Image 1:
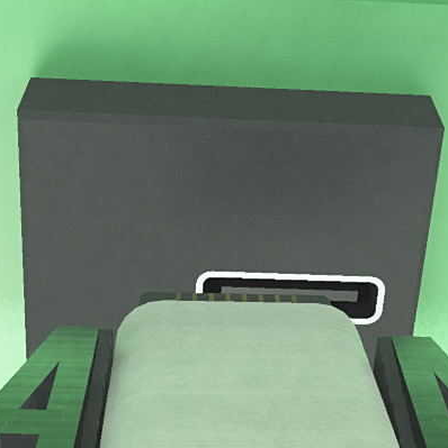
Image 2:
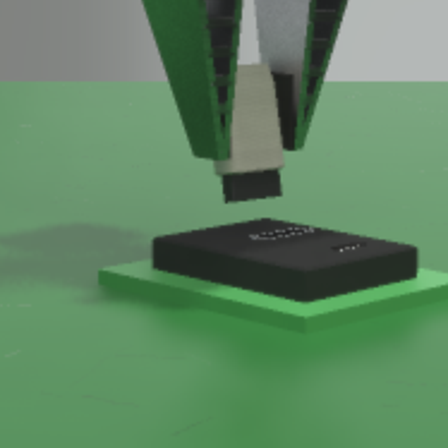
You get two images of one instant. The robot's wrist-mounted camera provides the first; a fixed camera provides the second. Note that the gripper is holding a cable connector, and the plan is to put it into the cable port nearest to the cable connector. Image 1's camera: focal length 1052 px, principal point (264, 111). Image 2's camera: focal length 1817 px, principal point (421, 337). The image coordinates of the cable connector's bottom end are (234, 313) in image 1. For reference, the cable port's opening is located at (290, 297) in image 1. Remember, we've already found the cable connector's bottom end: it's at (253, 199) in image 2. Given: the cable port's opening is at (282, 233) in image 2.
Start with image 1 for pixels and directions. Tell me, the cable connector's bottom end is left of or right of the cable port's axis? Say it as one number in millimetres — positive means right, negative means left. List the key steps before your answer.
Tip at (234, 313), cable port at (290, 297)
Gap along the axis ≈ 11.0 mm
Pushed straight in, it lands at (233, 259)
Its miss has a component of 54.0 px left
Scale that way ≈ 8.09 px/mm
Offset = 54.0 / 8.09 = 6.7 mm
Final answer: -6.7

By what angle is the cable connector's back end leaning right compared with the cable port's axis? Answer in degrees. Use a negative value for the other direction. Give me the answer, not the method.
3

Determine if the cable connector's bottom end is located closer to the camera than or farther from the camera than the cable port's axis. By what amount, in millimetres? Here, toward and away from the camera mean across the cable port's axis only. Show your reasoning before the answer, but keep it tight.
Image 1: tip at (234, 313), cable port at (290, 297)
Image 2: tip at (253, 199), cable port at (282, 233)
Let g be the gap along the axis, d the offset away from image 1's camera, and s the offset to the right in image 1
s ≈ -6.7 mm
In image 1 it looks 1.1 mm out along the axis: 0.58 g + 0.82 d + 0.04 s = 1.1
In image 2 it looks 10.6 mm out along the axis: 0.98 g - 0.12 d + 0.15 s = 10.6
Solving: g = 11.1 mm, d = -6.2 mm
Final answer: 6.2 mm closer

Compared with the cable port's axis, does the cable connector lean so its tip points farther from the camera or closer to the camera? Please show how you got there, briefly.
If it were straight, the cable connector would be seen about 36° from end-on
It's seen about 24° from end-on
Its back end leans 36 - 24 = 12° closer to the camera, so its tip points farther from the camera
Final answer: farther
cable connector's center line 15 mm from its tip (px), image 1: (241, 376)
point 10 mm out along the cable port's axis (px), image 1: (295, 347)
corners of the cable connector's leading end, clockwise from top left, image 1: (139, 290), (330, 294), (327, 335), (138, 332)
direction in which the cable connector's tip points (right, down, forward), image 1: [-0.07, -0.23, 0.97]
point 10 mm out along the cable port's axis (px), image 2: (282, 202)
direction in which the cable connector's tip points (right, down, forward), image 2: [0.12, 0.99, 0.10]
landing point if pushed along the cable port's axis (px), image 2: (254, 234)

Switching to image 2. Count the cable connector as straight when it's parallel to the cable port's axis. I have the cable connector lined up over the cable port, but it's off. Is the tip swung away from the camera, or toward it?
Toward the camera.

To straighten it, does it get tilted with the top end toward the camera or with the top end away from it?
Top toward
